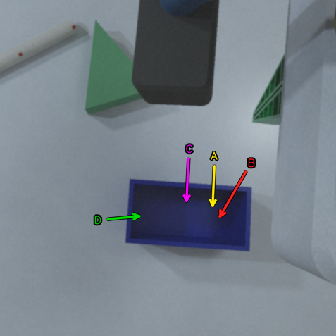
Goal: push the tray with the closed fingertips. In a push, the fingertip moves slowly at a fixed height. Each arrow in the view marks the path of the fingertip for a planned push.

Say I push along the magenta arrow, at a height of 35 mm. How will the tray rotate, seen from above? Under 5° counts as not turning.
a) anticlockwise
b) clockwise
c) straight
c
